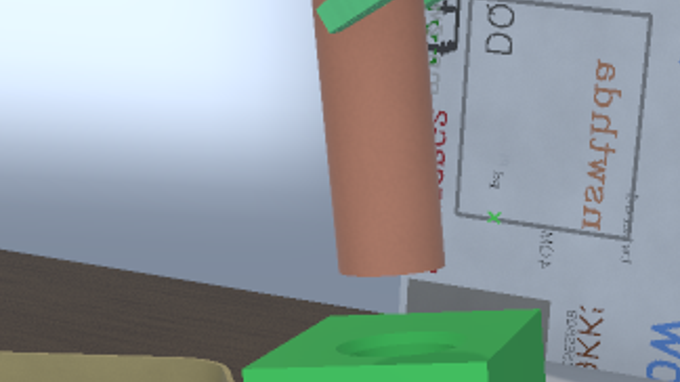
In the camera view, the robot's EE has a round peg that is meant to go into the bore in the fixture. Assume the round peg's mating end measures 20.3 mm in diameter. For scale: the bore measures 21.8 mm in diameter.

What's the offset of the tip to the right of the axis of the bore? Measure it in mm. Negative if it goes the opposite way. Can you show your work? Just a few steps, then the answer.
Tip at [392, 268], bore at [402, 343]
Gap along the axis ≈ 14.5 mm
Pushed straight in, it lands at [399, 343]
Its miss has a component of 3.4 px to the left
Scale that way ≈ 5.21 px/mm
Offset = 3.4 / 5.21 = 0.7 mm
=> -0.7
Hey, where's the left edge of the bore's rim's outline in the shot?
[346, 348]
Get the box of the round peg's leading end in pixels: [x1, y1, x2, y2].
[339, 260, 445, 276]
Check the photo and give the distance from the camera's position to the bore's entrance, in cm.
33.5 cm
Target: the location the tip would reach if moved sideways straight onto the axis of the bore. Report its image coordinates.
[395, 268]
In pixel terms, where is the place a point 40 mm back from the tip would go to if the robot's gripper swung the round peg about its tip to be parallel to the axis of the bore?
[371, 48]
